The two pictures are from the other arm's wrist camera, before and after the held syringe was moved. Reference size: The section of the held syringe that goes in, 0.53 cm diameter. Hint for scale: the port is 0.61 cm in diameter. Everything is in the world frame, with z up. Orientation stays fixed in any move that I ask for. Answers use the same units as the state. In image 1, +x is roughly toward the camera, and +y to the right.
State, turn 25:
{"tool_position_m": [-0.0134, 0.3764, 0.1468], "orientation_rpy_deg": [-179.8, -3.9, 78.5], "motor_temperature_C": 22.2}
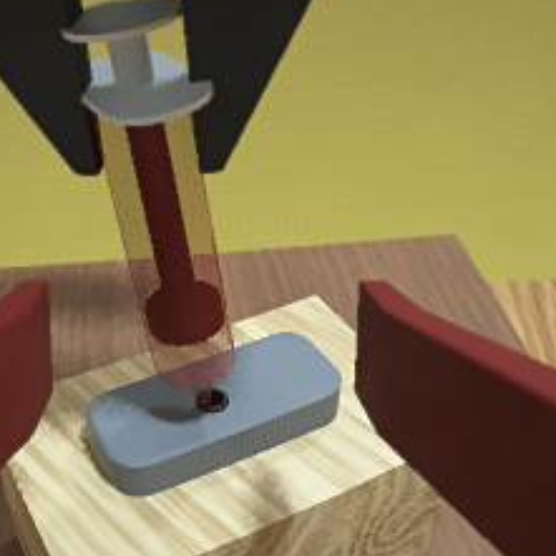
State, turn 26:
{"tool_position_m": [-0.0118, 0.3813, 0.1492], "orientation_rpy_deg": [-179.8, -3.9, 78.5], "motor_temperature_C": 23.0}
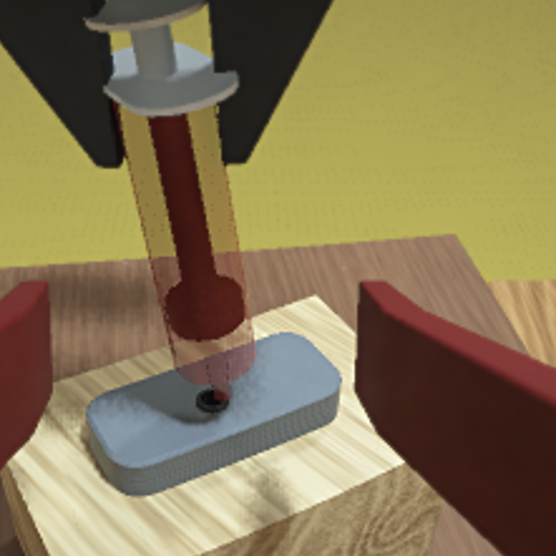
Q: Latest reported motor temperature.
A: 23.0 C
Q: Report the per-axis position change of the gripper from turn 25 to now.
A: [0.0016, 0.0049, 0.0024]
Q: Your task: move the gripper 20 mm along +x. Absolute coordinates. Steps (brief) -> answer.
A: Now at [-0.0118, 0.3813, 0.1492]
Move by [0.0200, 0.0000, 0.0000]
x: -0.0118 + 0.0200 = 0.0082
y: 0.3813 + 0.0000 = 0.3813
z: 0.1492 + 0.0000 = 0.1492
So: [0.0082, 0.3813, 0.1492]
